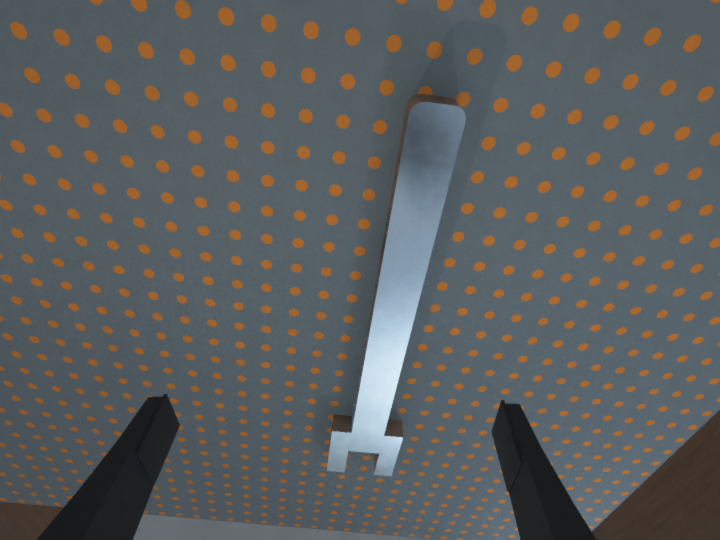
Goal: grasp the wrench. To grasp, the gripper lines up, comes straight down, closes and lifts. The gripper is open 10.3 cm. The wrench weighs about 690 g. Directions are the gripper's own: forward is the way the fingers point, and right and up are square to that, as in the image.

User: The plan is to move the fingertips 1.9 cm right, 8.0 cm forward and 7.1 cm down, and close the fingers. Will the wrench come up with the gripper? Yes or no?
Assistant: No

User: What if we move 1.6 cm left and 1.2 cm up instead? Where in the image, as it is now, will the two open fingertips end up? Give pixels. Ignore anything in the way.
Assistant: (112, 384) and (450, 391)
